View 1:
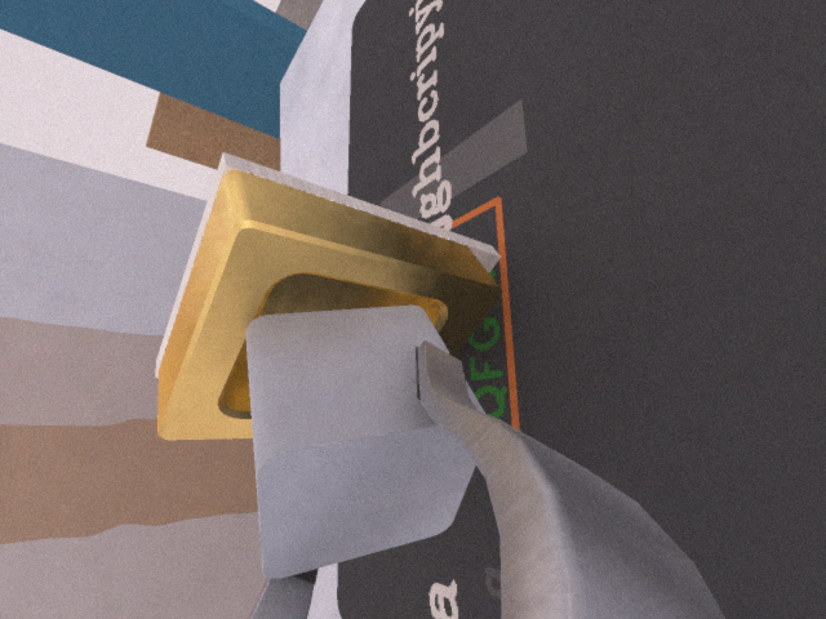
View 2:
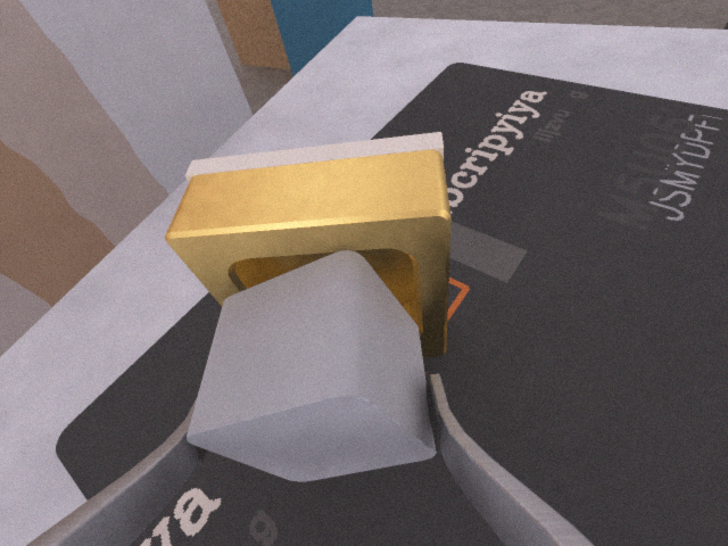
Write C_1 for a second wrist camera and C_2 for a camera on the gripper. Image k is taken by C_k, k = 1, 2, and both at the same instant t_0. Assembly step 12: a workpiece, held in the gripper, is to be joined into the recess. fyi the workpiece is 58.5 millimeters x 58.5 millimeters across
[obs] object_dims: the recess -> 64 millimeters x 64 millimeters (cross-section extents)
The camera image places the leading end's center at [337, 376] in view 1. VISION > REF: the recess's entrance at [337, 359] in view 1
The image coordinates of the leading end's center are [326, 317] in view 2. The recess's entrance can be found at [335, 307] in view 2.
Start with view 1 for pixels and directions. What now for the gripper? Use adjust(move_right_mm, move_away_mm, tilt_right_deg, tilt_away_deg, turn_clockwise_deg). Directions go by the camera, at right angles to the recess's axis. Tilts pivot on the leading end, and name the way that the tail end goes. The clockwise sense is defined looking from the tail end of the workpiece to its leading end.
adjust(1.8, -2.9, 2, 6, 20)
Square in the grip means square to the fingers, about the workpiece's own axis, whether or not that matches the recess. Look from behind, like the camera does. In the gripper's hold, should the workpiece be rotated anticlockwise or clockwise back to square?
It should be rotated clockwise by 26 degrees.
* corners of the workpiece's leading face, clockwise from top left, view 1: [244, 315], [429, 303], [403, 418], [253, 443]
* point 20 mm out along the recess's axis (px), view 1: [353, 405]
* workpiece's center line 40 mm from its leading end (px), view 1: [366, 474]
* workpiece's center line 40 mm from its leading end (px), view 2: [320, 419]
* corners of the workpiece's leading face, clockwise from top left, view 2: [215, 301], [354, 244], [423, 332], [307, 367]
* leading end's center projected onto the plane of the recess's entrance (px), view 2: [327, 308]
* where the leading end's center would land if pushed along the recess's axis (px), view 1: [334, 366]
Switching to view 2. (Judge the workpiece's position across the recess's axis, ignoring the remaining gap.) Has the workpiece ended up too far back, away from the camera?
Yes
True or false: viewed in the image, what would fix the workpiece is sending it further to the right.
True
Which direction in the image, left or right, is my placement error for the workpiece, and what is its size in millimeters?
Left, 3.3 mm
